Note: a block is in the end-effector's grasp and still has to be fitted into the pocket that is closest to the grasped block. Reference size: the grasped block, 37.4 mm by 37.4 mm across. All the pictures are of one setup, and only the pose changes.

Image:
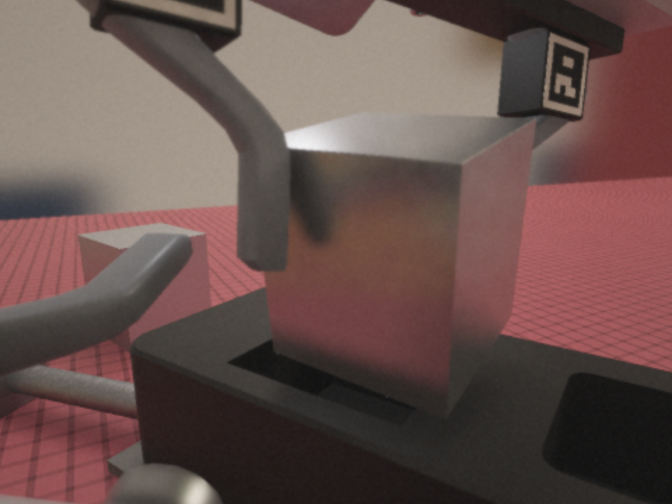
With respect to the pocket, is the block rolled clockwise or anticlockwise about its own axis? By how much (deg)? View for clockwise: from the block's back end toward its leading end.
1.0° clockwise
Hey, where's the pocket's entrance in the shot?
[358, 351]

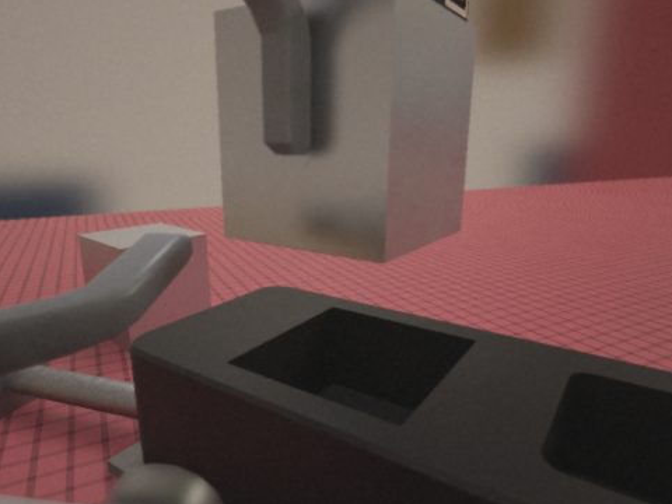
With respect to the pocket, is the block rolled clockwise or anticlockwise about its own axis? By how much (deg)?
0.0°
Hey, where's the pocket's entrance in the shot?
[358, 351]

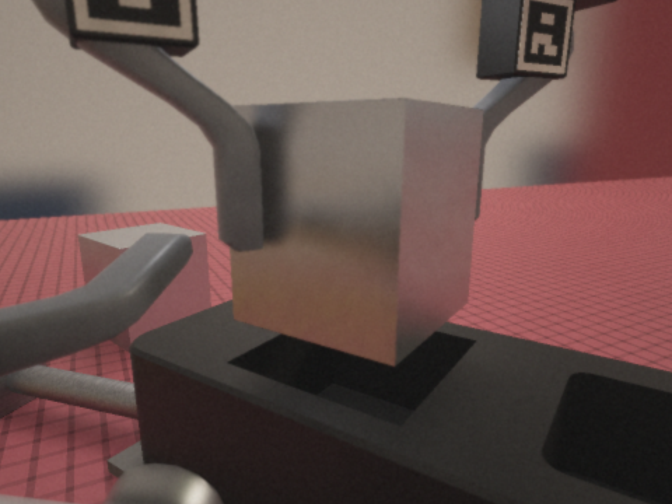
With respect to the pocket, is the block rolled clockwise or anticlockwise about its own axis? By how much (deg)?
0.0°
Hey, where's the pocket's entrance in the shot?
[358, 351]

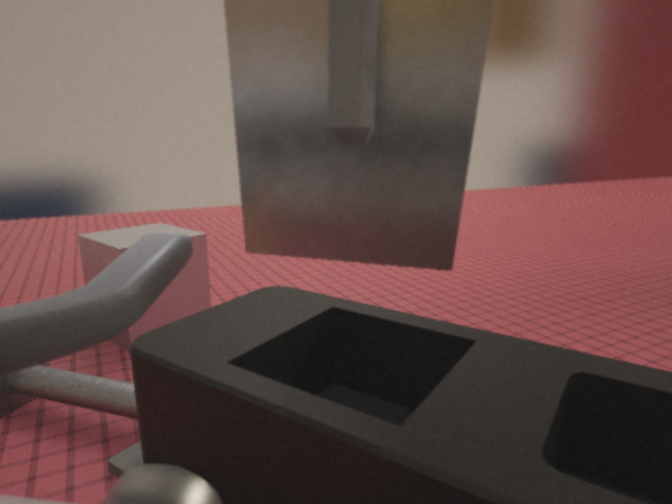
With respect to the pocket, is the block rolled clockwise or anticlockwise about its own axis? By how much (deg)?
24.6° anticlockwise
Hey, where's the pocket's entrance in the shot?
[358, 351]

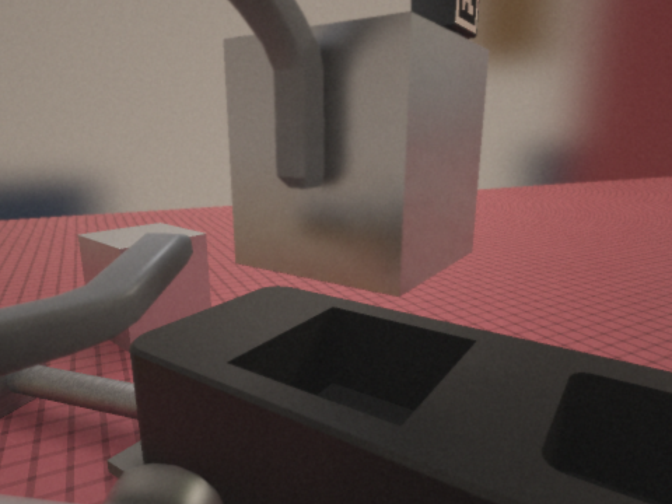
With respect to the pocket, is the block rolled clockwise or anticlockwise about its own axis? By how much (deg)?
0.0°
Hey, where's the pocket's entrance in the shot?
[358, 351]

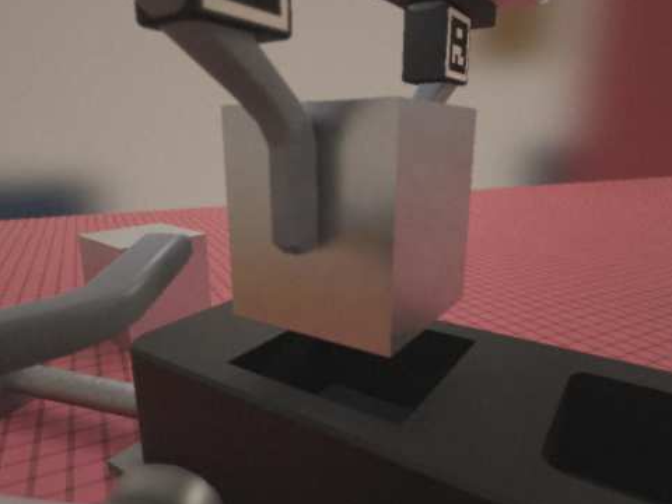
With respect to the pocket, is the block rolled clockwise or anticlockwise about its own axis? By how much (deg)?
0.0°
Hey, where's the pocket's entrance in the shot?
[358, 351]
